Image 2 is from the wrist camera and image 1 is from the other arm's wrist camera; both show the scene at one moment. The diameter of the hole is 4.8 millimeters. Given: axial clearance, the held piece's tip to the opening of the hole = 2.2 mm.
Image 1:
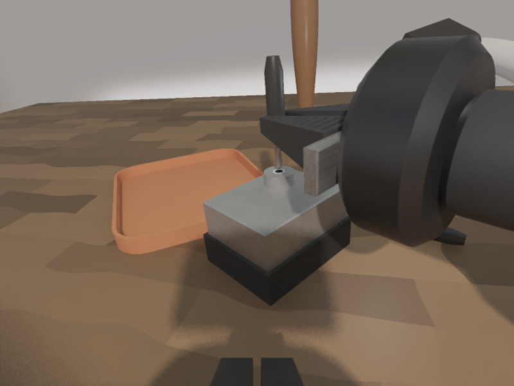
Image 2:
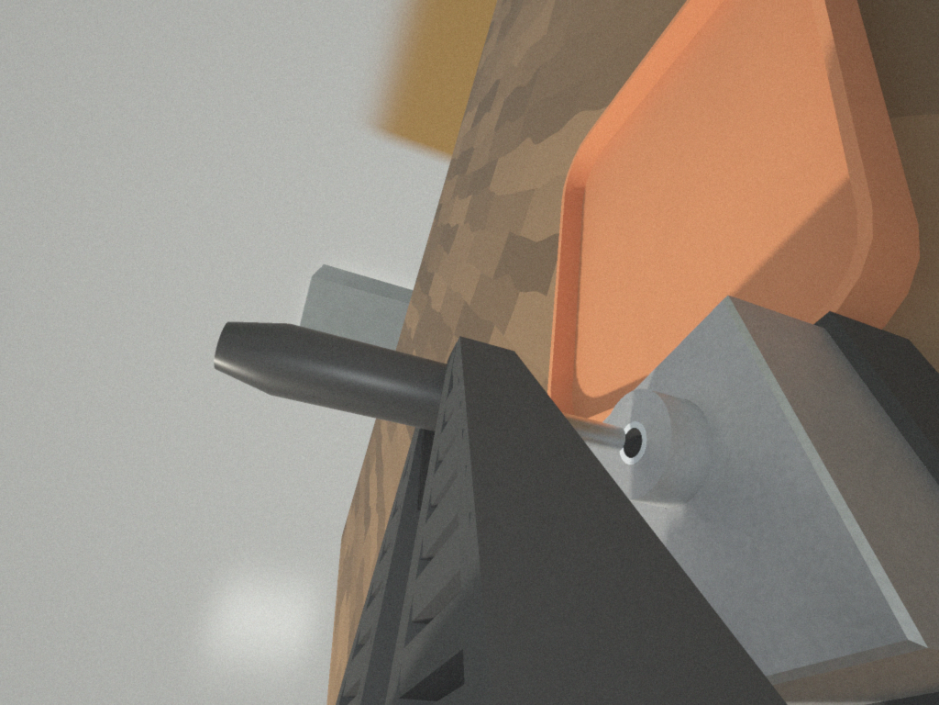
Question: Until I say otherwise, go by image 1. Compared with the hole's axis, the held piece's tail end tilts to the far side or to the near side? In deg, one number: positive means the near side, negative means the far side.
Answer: 0
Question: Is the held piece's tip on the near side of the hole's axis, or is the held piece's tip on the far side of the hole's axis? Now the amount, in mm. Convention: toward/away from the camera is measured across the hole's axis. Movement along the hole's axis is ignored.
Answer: 0.0 mm
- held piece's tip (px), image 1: x=278, y=167
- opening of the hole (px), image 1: x=278, y=171
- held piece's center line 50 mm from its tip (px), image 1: x=273, y=73
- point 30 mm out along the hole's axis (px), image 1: x=275, y=118
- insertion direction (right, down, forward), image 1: [0.08, 0.89, 0.45]
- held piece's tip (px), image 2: x=620, y=440
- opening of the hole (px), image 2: x=632, y=442
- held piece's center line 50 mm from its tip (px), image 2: x=287, y=360
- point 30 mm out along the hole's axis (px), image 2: x=450, y=399
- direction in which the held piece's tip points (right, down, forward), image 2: [0.94, 0.24, 0.25]
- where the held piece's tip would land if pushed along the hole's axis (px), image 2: x=633, y=443
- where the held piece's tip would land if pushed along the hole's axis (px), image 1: x=279, y=171
